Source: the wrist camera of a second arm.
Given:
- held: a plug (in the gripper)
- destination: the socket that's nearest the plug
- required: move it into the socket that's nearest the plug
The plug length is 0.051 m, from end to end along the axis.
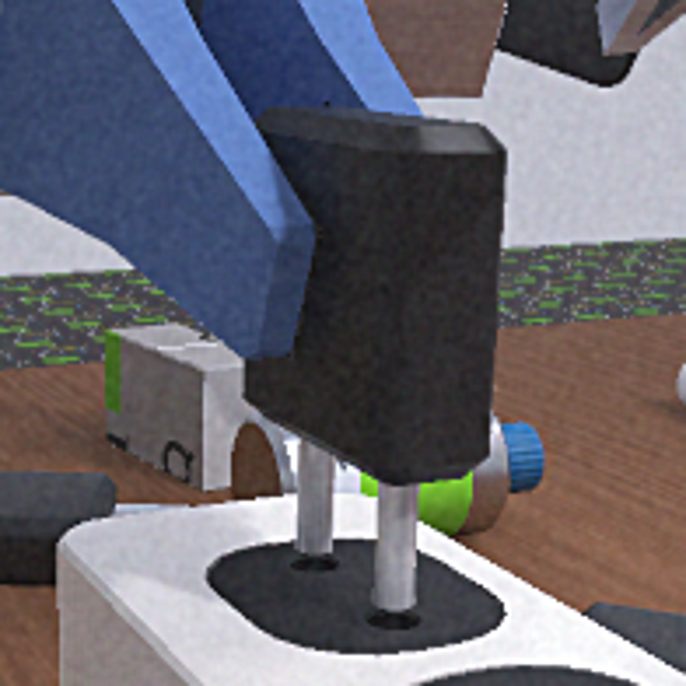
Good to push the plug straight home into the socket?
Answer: Yes. It's lined up and straight, so push it straight in.

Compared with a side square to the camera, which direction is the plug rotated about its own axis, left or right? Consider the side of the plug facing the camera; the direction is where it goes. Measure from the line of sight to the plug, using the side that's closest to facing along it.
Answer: Right
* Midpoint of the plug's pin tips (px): (351, 578)
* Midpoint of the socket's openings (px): (351, 589)
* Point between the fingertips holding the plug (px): (368, 293)
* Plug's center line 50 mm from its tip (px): (368, 125)
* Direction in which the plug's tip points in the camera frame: [-0.02, 0.96, 0.27]
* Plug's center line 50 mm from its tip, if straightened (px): (368, 125)
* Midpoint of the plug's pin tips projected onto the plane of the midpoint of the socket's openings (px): (351, 589)
